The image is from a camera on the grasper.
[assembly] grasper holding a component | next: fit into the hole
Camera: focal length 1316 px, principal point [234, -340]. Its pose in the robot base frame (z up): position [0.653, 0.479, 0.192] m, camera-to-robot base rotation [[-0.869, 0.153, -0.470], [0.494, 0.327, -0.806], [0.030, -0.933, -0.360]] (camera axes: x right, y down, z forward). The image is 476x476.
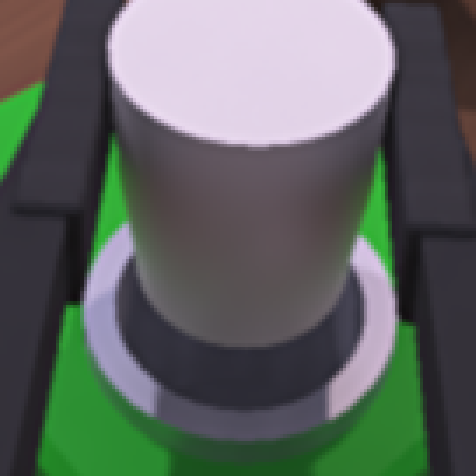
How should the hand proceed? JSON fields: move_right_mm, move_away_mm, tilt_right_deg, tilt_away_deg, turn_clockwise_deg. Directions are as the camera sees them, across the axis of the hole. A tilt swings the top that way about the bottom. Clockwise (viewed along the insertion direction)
{"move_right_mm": 0.0, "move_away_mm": 0.0, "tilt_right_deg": 0, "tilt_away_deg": 0, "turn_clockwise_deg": 0}
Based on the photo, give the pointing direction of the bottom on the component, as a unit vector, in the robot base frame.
[0.00, 0.00, -1.00]
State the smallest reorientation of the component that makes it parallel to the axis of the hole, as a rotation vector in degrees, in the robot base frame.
[0, 0, 0]
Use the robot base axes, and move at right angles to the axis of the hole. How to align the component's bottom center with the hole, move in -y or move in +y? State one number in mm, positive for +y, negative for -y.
0.0
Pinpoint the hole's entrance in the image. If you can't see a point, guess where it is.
[240, 298]
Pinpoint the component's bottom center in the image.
[242, 259]
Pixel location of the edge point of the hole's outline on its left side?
[115, 292]
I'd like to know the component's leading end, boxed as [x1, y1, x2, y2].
[138, 183, 345, 347]
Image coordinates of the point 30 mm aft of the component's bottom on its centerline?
[251, 53]
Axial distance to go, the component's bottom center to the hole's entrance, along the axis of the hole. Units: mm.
6.2 mm
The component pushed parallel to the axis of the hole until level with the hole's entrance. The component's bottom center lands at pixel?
[240, 298]
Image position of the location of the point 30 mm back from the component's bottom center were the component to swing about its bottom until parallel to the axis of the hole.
[250, 53]
